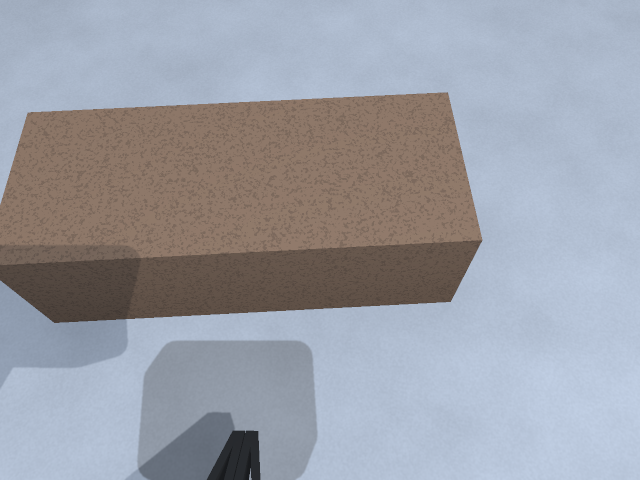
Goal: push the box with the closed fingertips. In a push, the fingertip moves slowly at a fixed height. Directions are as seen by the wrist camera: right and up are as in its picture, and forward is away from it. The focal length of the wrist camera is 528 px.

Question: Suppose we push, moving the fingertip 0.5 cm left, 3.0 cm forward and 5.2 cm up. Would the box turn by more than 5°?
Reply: No.

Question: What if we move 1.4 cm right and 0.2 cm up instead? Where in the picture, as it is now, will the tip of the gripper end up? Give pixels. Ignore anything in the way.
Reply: [308, 431]

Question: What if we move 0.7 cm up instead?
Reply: [245, 409]

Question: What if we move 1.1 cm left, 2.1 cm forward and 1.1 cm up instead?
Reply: [215, 369]
